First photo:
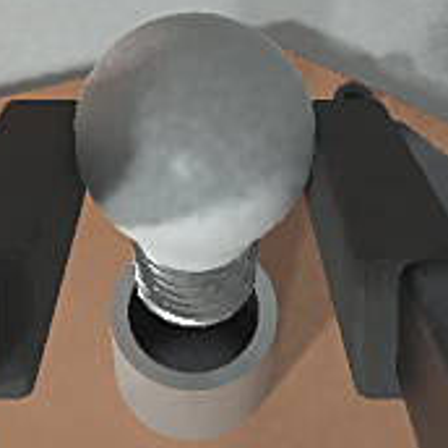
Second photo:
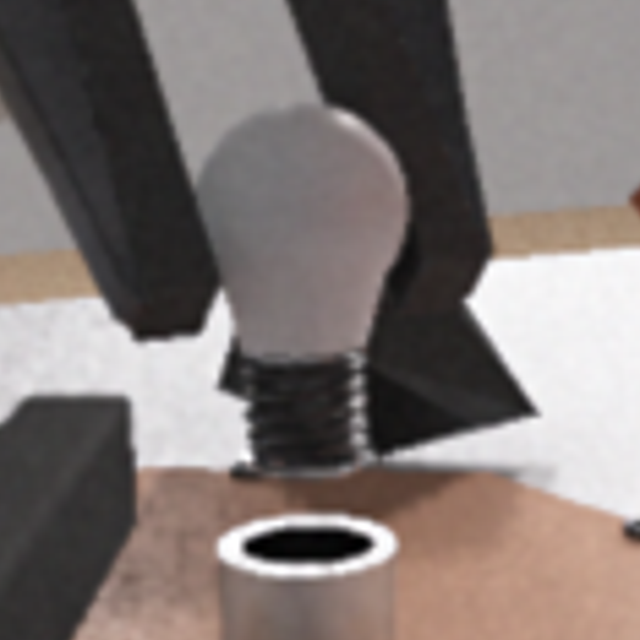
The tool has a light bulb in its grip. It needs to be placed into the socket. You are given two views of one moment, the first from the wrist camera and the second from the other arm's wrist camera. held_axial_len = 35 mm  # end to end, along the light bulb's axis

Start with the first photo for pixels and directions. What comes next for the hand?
It's lined up and straight, so push it straight in.
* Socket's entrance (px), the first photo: (193, 310)
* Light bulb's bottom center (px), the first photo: (195, 271)
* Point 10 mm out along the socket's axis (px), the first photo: (193, 264)
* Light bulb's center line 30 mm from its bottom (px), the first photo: (194, 98)
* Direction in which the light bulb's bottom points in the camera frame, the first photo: [0.00, 0.61, 0.79]
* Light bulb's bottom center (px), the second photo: (305, 463)
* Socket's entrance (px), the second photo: (307, 544)
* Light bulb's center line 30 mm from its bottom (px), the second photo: (299, 154)
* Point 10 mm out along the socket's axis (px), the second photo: (305, 445)
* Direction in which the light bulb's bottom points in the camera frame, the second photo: [0.01, 0.98, 0.18]
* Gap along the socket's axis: 8.3 mm
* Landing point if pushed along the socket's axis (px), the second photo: (306, 545)
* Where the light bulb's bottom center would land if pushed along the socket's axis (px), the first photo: (195, 309)
